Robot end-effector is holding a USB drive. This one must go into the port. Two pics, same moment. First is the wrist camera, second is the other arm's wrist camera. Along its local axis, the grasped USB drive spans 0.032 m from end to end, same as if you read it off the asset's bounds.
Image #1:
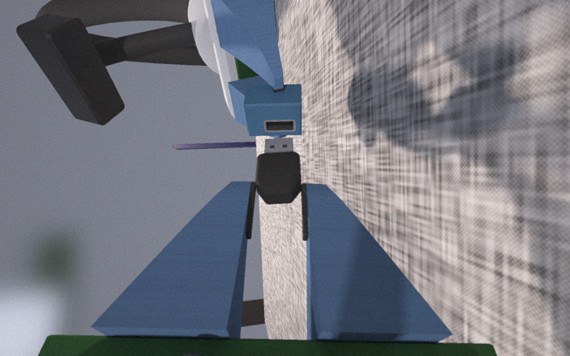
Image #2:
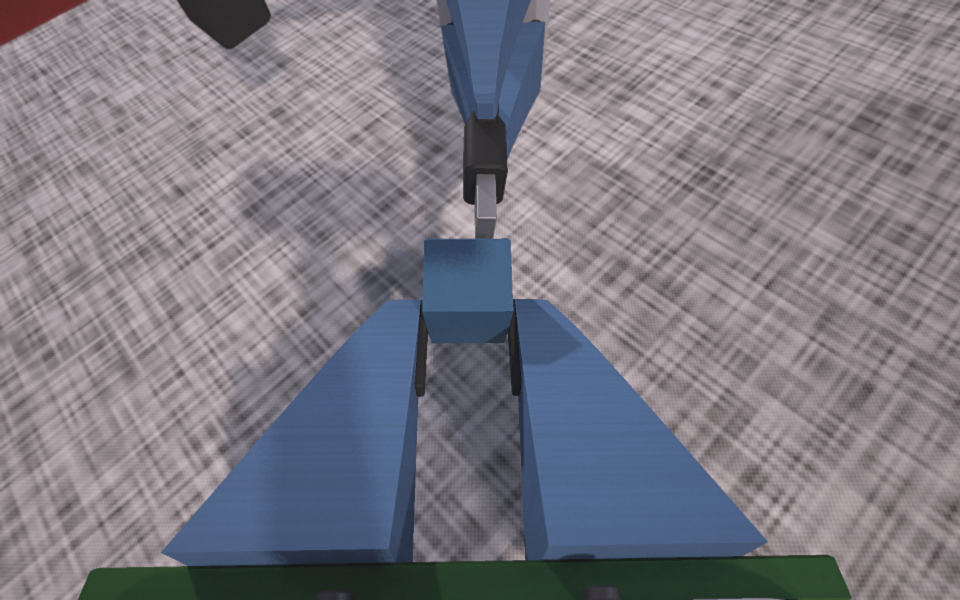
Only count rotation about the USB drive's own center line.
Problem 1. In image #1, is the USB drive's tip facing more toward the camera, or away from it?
Away

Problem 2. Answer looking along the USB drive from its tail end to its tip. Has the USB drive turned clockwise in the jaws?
No

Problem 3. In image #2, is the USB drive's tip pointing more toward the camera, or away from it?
Toward
